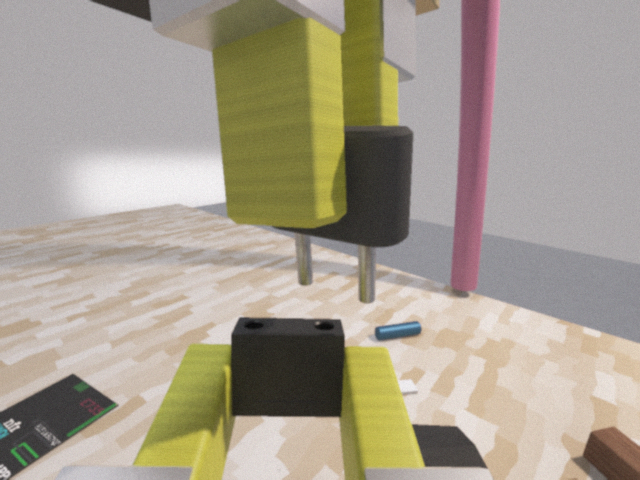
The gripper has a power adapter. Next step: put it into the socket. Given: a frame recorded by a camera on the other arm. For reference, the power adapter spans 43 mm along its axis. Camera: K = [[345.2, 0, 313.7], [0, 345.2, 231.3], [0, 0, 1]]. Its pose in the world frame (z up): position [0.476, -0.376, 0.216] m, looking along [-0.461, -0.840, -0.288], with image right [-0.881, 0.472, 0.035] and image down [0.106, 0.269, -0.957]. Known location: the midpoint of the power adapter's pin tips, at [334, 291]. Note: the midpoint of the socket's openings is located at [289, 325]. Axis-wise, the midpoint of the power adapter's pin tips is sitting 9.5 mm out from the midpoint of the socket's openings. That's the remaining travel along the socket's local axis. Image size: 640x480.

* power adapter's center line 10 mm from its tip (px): [333, 258]
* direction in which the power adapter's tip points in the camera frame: [0.05, 0.93, 0.36]
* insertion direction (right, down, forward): [-0.03, 0.99, 0.16]
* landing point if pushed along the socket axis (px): [333, 324]
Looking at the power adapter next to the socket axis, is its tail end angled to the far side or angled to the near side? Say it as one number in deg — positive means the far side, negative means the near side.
-11.8
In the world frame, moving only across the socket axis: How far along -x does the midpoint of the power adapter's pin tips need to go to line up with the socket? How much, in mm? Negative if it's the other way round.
-11.1
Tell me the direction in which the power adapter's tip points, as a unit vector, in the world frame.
[-0.11, -0.02, -0.99]
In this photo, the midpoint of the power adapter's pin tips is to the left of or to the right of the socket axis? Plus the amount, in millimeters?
12.0 mm right
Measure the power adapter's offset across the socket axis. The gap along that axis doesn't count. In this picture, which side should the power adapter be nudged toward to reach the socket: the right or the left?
It should be nudged toward the left.
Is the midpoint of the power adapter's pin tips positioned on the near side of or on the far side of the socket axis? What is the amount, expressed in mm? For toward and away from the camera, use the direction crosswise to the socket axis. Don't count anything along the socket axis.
1.2 mm to the far side
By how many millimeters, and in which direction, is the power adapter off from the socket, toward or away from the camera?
1.2 mm away from the camera
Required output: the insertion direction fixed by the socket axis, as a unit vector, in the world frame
[0.06, 0.12, -0.99]
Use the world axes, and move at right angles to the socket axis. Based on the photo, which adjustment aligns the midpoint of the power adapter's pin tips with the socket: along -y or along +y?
-y
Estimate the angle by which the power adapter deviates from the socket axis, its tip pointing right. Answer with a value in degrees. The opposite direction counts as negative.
4.7
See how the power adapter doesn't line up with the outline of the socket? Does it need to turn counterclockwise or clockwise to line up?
counterclockwise
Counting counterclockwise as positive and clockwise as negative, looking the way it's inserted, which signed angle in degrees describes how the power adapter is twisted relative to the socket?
-34.7°
